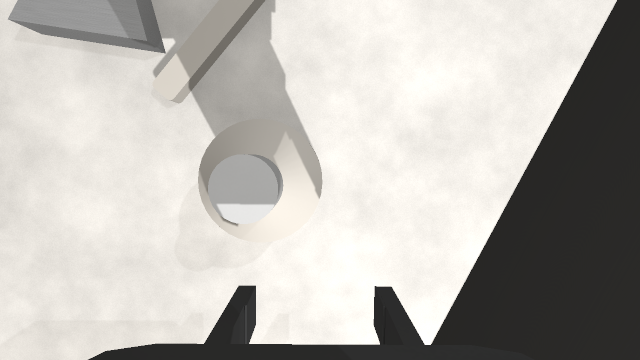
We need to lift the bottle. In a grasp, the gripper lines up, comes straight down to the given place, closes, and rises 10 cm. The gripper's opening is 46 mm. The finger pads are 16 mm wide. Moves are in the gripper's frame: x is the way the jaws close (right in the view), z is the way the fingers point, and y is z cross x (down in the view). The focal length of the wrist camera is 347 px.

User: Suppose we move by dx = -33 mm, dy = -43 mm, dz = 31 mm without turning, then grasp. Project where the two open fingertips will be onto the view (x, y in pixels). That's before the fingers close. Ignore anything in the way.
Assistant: (196, 186) and (294, 187)

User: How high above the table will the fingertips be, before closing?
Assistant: 117 mm

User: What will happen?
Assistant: It's held firmly, and lifts cleanly.

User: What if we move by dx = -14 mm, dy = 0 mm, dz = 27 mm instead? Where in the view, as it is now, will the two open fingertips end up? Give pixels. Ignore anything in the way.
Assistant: (236, 279) and (334, 280)

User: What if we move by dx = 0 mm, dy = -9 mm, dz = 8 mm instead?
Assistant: (259, 274) and (371, 275)

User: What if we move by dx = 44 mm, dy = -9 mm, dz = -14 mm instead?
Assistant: (376, 296) and (508, 297)
